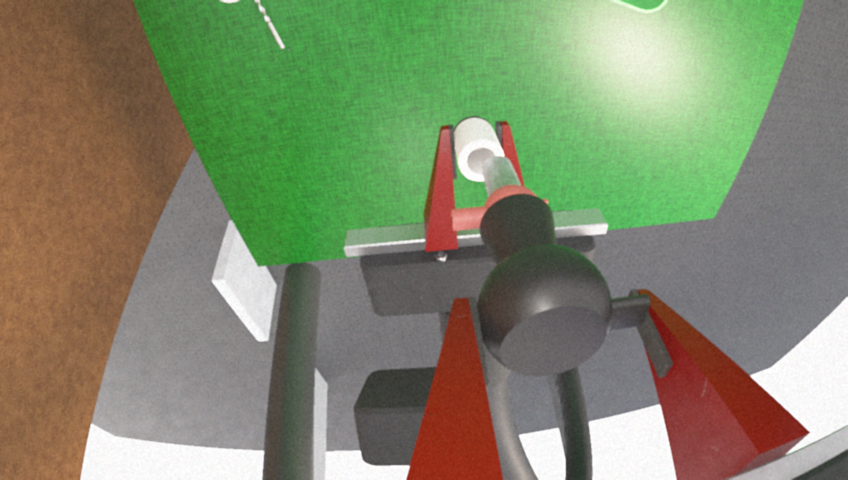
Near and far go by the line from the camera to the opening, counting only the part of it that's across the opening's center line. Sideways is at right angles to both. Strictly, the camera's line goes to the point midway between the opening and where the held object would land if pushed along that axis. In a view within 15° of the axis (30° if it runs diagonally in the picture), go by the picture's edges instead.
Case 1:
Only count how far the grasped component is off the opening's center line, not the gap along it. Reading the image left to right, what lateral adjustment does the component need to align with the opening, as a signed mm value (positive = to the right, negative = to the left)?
-4 mm
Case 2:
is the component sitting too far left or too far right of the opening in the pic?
too far right
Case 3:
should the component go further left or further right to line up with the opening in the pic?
further left
